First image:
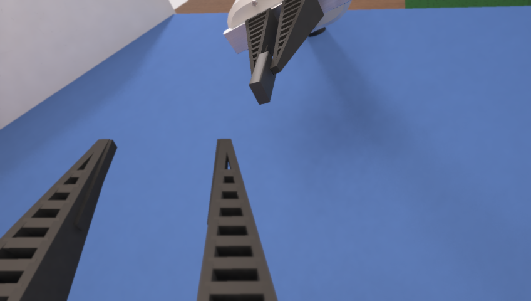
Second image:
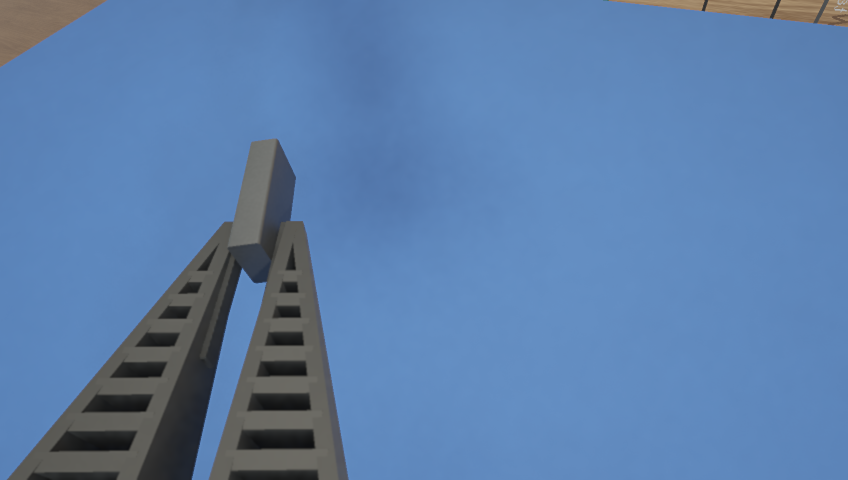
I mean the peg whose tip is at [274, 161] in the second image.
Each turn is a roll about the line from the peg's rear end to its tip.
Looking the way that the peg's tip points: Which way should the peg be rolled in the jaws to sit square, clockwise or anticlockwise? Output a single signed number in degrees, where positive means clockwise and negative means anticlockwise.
7
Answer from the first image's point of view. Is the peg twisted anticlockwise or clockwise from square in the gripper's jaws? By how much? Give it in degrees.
7° clockwise
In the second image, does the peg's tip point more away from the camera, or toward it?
Away
